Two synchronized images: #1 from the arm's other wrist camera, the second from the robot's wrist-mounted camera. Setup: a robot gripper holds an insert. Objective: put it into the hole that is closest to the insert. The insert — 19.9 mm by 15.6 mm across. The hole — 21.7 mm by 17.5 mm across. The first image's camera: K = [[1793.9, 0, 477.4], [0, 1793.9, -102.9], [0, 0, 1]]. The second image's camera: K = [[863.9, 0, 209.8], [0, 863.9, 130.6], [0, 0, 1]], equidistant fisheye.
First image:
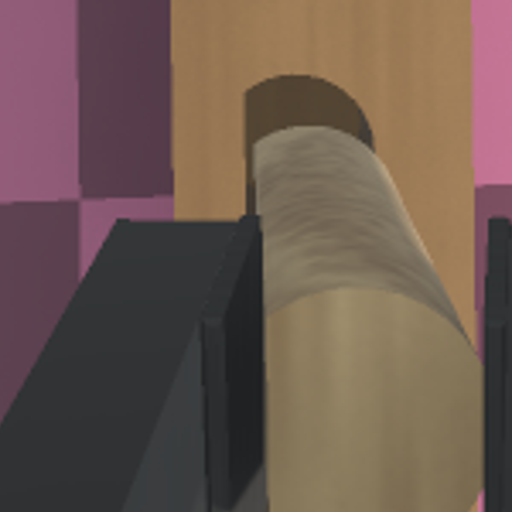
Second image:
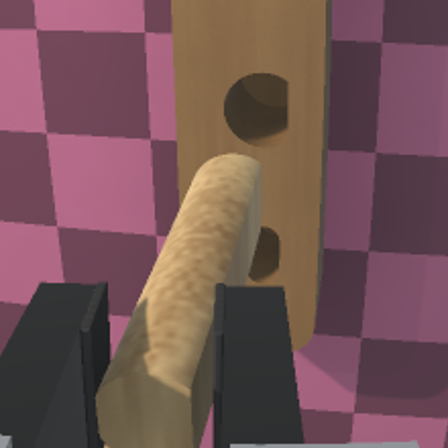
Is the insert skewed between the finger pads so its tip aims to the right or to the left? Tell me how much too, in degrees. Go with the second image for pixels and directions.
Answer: 9.2 deg right
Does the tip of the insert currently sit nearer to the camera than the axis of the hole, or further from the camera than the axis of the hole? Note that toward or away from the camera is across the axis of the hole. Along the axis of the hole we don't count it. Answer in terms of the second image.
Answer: further
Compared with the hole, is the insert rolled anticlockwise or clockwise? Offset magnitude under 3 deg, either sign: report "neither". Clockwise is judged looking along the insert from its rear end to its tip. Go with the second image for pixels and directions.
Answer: neither
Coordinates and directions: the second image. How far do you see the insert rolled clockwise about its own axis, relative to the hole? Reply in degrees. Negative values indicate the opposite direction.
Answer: 0.0
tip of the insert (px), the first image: (308, 216)
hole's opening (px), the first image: (294, 154)
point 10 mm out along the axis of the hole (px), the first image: (296, 167)
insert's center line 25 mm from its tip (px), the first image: (318, 268)
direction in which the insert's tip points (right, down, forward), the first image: [-0.13, -0.02, 0.99]
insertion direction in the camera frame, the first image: [-0.13, -0.02, 0.99]
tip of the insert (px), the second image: (235, 194)
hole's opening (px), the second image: (263, 110)
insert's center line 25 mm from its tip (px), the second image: (215, 254)
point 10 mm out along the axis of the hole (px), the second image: (258, 125)
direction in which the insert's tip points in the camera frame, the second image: [0.19, -0.40, 0.90]
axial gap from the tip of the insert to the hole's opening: 46.4 mm
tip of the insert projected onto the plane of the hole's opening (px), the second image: (263, 114)
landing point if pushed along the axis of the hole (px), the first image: (294, 147)
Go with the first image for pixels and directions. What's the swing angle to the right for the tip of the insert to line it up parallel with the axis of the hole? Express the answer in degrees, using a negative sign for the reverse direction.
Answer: 0.0
